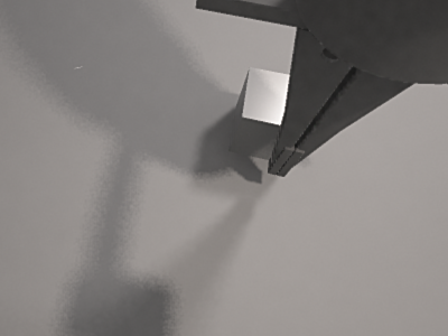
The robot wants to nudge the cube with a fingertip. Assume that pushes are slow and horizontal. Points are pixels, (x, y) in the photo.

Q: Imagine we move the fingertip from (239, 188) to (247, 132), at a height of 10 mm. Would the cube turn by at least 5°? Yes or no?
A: Yes
